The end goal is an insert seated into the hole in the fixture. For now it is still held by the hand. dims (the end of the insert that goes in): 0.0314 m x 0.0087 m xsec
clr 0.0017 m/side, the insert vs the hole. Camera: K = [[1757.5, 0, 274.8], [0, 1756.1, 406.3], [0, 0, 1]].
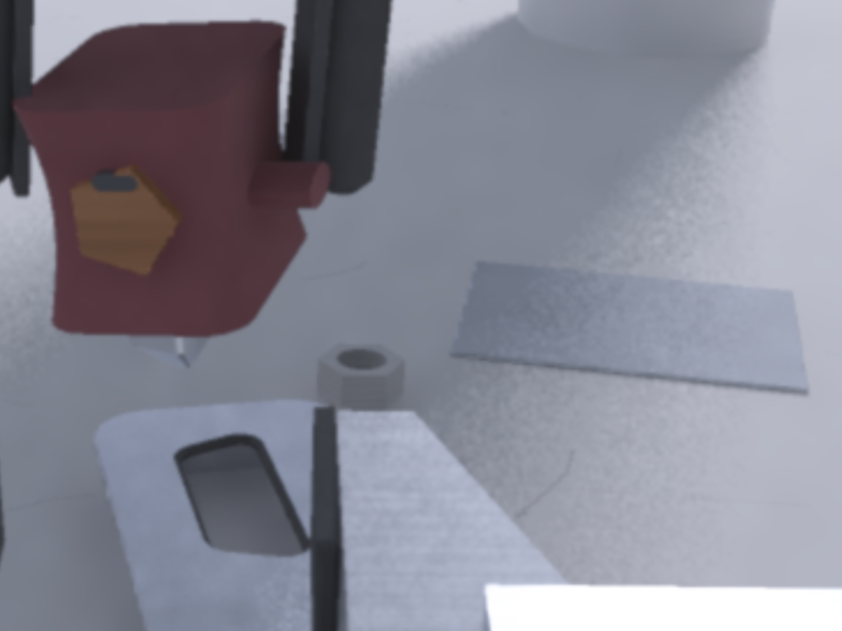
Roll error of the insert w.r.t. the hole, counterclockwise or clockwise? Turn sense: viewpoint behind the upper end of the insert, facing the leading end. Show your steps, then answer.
Across its leading end, its midline runs from (176, 339) to (208, 339)
Matched to the hole, that would run from (175, 342) to (209, 336)
So it's rolled about 28° clockwise
Final answer: Clockwise
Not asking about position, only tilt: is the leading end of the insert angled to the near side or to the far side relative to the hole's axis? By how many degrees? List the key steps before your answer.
If it were straight, the insert would be seen about 66° from end-on
It's seen about 65° from end-on
Its upper end leans 66 - 65 = 1° to the near side, so its leading end points to the far side
Final answer: 1 degree to the far side
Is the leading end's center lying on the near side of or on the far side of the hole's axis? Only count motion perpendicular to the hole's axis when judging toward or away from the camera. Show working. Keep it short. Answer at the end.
Leading end at (192, 339), hole at (237, 493)
Gap along the axis ≈ 24.8 mm
Pushed straight in, it lands at (192, 501)
Its miss has a component of 8.9 px to the near side
Scale that way ≈ 3.44 px/mm
Offset = 8.9 / 3.44 = 2.6 mm
Final answer: Near side
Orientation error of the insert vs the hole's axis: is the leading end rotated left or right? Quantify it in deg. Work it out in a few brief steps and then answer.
Leading end at (192, 339)
30 mm back along its center line: (163, 125)
If it were straight, that would be at (193, 122)
The difference has a component of 30.0 px left
At about 7.94 px/mm, that's 30.0 / 7.94 = 3.8 mm
Its upper end leans asin(3.8 / 30) = 7° that way, so its leading end points right
Final answer: 7 degrees right
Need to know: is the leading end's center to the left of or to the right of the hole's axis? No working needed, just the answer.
Left
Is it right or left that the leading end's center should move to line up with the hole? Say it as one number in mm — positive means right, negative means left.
6.3
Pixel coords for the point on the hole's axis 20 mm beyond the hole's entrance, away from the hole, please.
(239, 364)
